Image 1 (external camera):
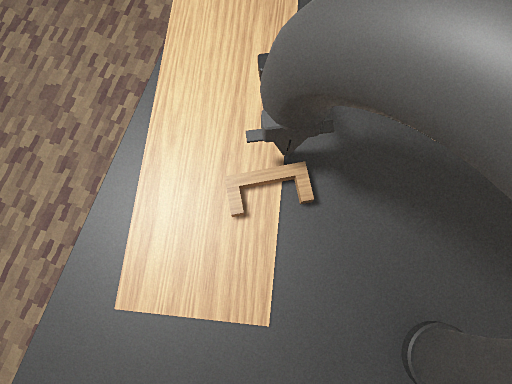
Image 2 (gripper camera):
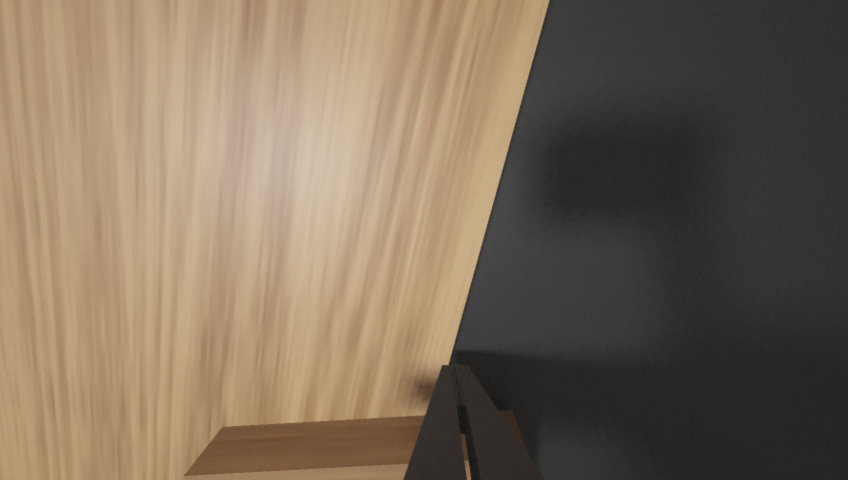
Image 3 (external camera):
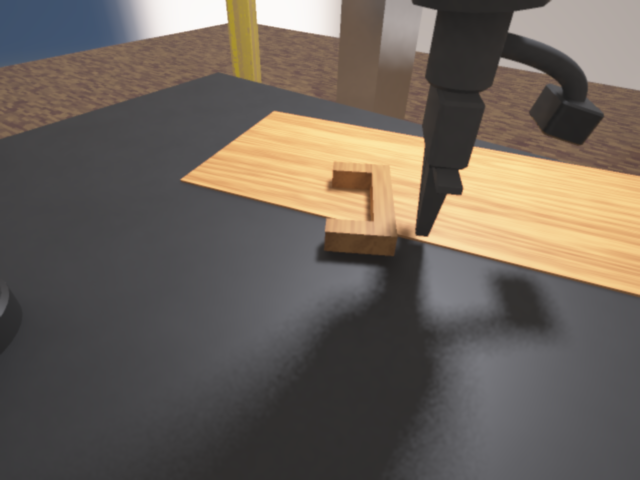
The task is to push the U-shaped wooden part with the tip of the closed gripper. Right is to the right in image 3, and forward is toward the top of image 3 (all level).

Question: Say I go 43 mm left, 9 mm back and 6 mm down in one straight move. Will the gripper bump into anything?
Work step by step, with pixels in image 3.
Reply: Path of the gripper's tip: (421, 233) to (371, 245)
Height above the table: 7 mm to 1 mm
After 19 mm, a finger hits the U-shaped wooden part at (396, 229).
Answer: Yes
